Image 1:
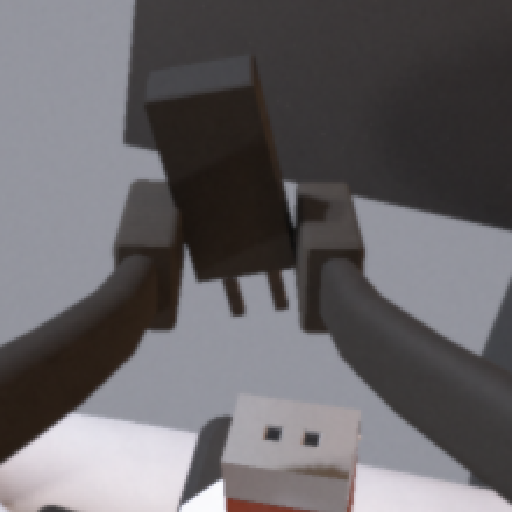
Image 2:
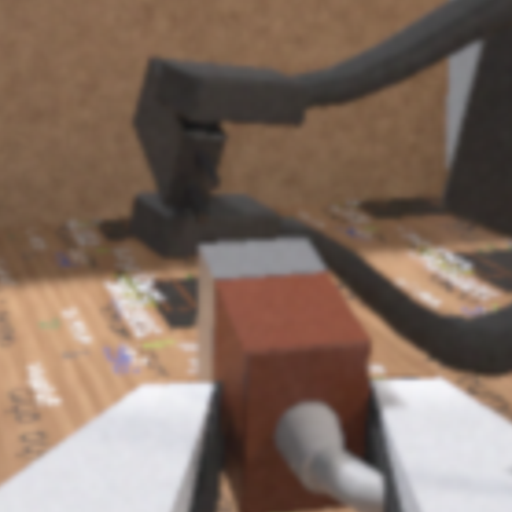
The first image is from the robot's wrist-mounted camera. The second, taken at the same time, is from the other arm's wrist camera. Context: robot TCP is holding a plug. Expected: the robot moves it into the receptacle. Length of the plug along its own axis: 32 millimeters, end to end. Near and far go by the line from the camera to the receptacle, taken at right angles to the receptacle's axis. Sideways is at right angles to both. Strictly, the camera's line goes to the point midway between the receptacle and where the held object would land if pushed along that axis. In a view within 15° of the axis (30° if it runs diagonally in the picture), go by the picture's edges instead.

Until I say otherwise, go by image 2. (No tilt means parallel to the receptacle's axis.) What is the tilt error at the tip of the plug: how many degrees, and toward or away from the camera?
12° away from the camera

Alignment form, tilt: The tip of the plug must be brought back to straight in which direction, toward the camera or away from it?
The tip must be brought back 12° toward the camera.

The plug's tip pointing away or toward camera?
away

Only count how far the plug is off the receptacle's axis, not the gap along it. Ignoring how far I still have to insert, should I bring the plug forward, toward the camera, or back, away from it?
I should bring it back.

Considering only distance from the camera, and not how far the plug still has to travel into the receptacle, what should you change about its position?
Move it farther from the camera

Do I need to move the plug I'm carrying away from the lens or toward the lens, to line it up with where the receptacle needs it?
I need to move it away from the lens.
